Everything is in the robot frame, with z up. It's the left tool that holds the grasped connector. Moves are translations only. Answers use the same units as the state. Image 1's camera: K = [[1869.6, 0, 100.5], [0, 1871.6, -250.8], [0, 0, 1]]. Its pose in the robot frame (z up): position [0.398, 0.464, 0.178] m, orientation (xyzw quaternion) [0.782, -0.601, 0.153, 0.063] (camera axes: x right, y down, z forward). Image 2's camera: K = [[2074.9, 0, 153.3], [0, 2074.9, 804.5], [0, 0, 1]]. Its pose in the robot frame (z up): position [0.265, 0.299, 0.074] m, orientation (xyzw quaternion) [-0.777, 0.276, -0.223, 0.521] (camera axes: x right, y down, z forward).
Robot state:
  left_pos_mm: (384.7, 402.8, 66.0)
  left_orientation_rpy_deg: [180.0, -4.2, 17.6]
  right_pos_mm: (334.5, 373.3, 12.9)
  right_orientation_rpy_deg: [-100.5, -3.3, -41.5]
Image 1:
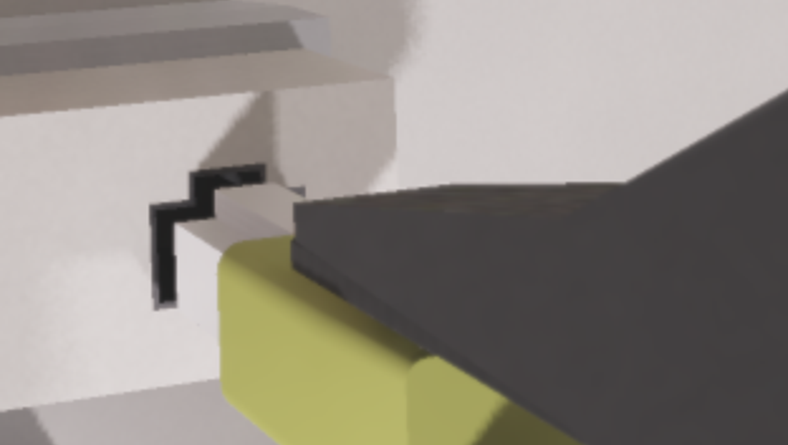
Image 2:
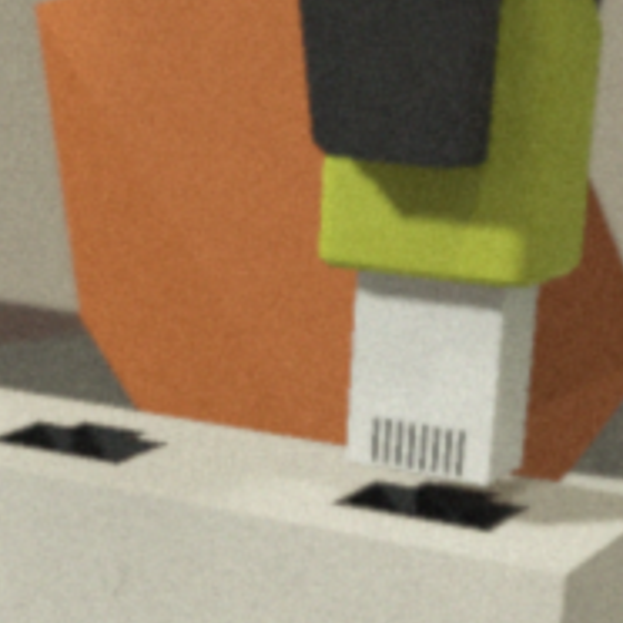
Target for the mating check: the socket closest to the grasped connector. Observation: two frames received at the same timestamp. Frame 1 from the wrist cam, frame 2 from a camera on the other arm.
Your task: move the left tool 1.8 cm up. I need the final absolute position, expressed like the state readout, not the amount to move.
(384.7, 402.8, 84.0)
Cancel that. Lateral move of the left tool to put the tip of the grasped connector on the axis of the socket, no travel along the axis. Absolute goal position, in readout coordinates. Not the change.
(384.7, 402.8, 66.0)
